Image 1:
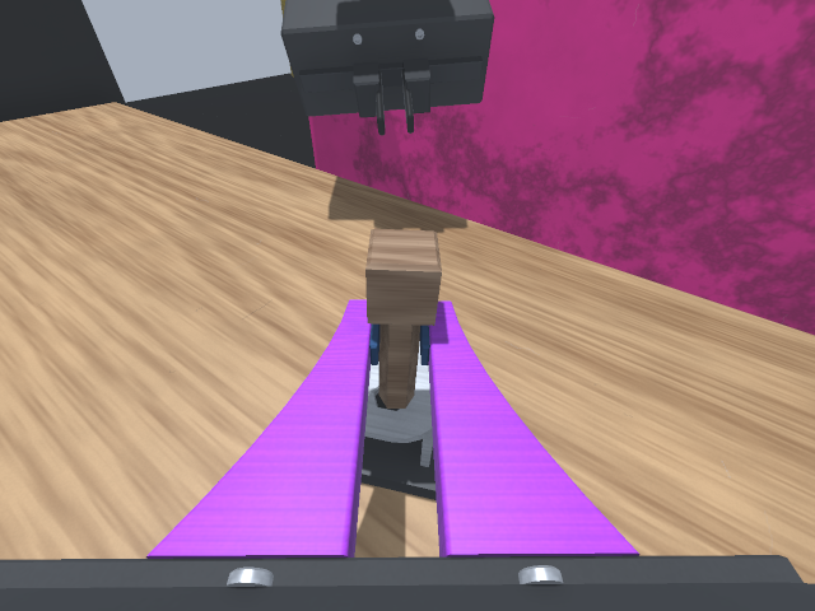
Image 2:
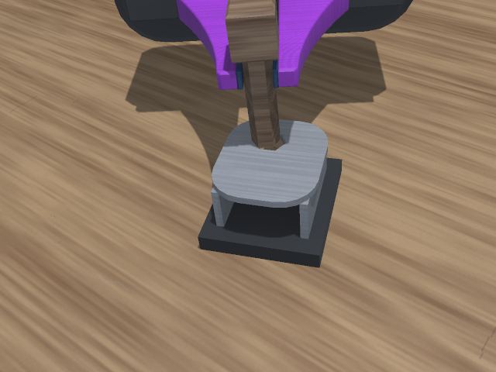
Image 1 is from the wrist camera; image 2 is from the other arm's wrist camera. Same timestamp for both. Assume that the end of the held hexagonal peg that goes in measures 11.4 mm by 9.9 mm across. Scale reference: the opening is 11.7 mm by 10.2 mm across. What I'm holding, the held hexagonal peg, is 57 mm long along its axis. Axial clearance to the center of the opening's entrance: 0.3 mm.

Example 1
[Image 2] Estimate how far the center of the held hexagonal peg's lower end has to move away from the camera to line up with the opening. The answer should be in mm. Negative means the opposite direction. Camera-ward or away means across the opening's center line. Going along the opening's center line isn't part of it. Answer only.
-0.5
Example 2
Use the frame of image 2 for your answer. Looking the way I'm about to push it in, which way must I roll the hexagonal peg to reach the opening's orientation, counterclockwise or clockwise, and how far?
Clockwise, 13°.
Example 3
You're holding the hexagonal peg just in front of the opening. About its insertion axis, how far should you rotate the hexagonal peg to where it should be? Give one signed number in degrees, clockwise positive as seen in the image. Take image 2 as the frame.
+13°
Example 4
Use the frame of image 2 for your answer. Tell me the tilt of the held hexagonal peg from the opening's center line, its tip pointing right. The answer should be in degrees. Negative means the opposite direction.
2
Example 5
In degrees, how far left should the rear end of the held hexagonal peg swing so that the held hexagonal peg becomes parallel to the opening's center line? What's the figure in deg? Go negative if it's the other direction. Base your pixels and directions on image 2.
-2
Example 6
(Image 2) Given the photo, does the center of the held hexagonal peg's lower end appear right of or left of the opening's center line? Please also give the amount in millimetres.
1.7 mm left
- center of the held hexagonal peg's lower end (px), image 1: (396, 395)
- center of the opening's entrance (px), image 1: (391, 394)
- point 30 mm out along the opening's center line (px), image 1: (390, 329)
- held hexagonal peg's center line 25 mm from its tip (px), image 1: (399, 342)
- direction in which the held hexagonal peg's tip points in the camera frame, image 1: [-0.05, 0.75, 0.66]
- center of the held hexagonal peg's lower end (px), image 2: (266, 139)
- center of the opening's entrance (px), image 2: (270, 140)
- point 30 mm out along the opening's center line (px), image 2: (265, 75)
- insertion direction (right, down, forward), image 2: [0.08, 0.73, 0.68]
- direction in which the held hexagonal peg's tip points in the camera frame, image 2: [0.11, 0.73, 0.67]
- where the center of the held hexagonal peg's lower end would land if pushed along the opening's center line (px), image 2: (266, 140)
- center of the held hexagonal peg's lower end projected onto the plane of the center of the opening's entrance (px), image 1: (396, 395)
